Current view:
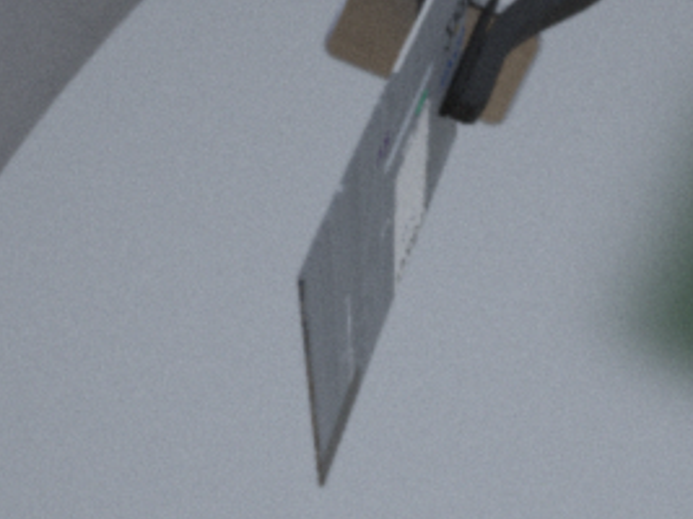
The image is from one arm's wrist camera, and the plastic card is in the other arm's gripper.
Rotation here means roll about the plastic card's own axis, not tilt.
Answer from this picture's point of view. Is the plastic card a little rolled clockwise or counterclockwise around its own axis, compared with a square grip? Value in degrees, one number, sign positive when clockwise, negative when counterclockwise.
-20
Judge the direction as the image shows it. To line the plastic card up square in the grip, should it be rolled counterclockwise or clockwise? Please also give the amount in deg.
clockwise, 20 degrees
